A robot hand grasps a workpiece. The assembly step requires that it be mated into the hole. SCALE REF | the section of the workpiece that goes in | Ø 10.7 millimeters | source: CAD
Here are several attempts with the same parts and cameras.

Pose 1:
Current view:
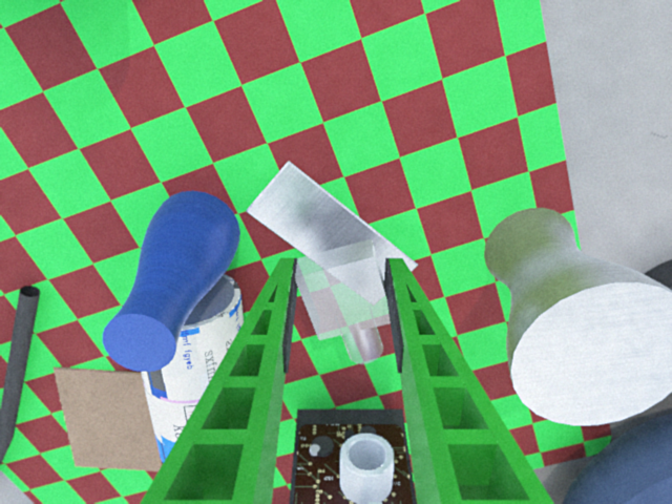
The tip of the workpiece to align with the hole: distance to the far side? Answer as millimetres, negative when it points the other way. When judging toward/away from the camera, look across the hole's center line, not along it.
-12.4
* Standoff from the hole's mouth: 29.7 mm

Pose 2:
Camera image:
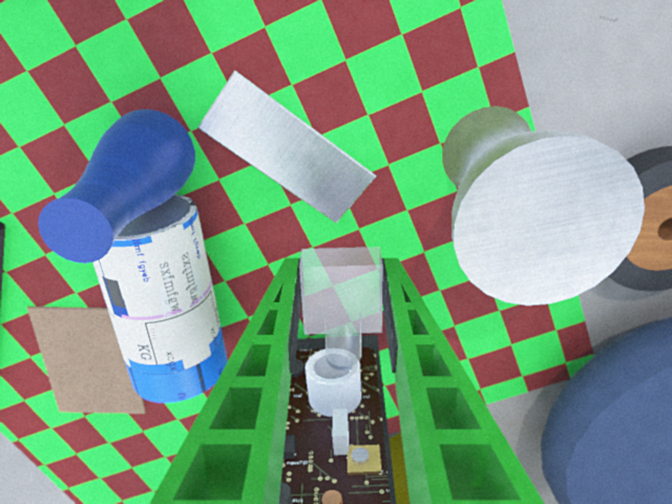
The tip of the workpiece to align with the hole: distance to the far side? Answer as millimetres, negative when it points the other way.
0.3
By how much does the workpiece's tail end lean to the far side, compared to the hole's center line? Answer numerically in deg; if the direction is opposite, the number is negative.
0.3
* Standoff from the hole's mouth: 3.5 mm

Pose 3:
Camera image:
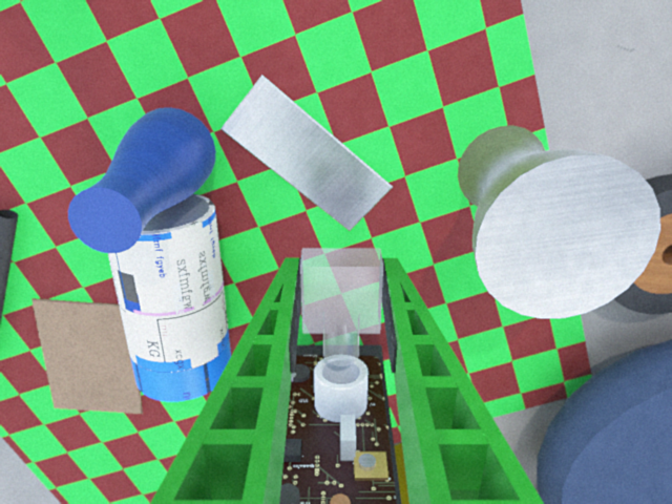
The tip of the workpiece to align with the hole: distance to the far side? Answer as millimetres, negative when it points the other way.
-0.1
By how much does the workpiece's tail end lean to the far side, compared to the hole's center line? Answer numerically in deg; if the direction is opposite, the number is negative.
-2.0
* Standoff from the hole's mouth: 5.9 mm

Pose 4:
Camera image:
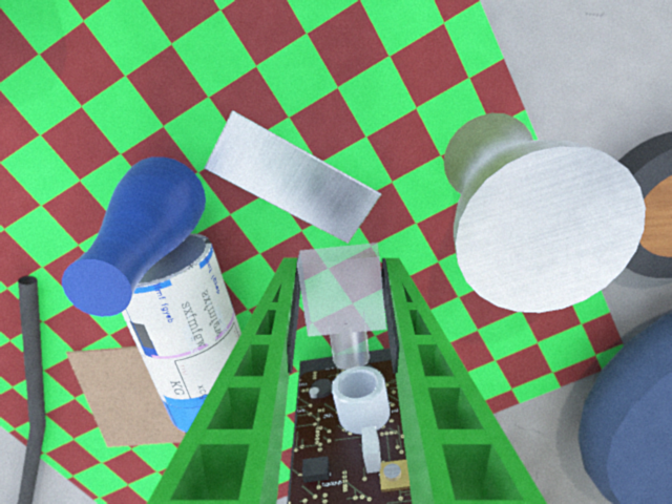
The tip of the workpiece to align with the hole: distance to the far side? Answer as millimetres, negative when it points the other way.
3.4
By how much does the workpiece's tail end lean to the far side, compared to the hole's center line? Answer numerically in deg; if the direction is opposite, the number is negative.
7.2
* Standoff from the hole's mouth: 12.6 mm

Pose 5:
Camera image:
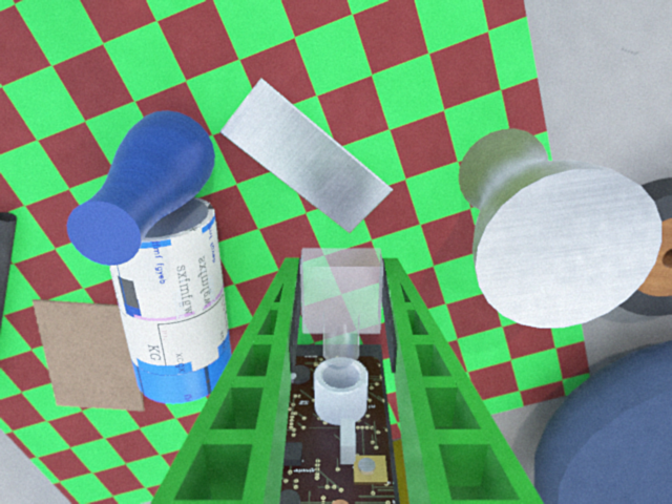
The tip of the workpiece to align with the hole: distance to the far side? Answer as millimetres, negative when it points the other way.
0.0
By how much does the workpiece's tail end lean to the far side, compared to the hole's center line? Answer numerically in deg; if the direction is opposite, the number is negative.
0.0
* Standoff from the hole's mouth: 7.5 mm
